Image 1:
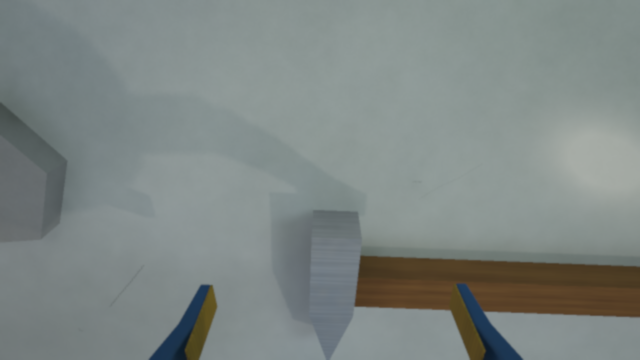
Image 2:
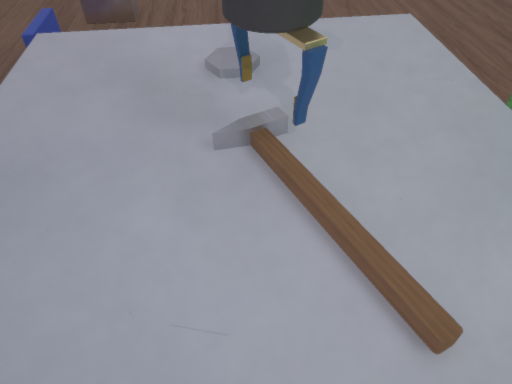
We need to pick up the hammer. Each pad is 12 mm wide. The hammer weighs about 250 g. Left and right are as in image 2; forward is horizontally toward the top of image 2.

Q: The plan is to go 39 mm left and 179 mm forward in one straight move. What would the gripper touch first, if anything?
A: Nothing
